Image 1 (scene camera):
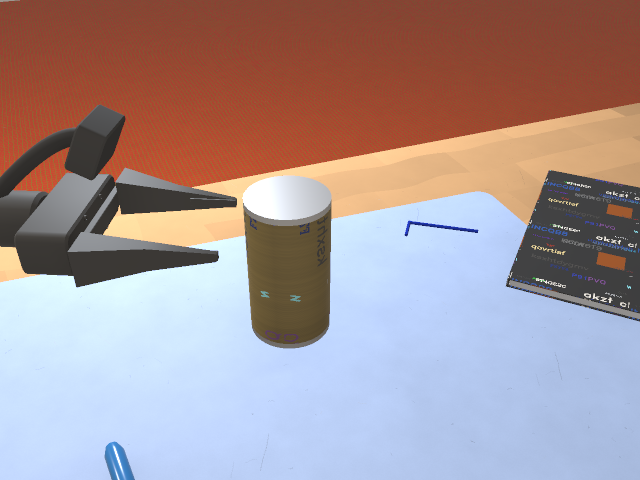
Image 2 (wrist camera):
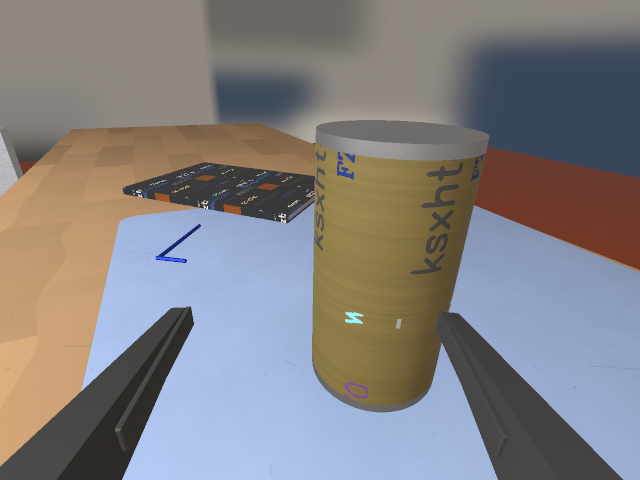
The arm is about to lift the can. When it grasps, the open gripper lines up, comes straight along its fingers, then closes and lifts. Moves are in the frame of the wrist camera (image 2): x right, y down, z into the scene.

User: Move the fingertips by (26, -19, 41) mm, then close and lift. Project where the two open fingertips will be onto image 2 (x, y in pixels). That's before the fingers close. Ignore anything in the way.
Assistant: (288, 251) and (464, 254)

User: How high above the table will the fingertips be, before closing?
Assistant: 71 mm

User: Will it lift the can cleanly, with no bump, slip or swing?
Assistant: Yes.

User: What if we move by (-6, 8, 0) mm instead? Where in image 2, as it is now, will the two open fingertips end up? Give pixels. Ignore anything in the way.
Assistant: (174, 339) and (419, 344)

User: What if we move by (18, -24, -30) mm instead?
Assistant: (221, 237) and (559, 244)
